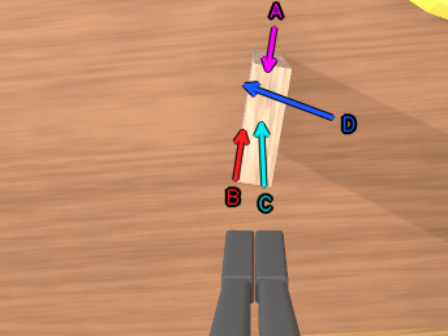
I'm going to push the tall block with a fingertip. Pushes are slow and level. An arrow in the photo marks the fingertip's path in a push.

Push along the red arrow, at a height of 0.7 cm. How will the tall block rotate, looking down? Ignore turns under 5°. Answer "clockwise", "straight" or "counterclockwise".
straight
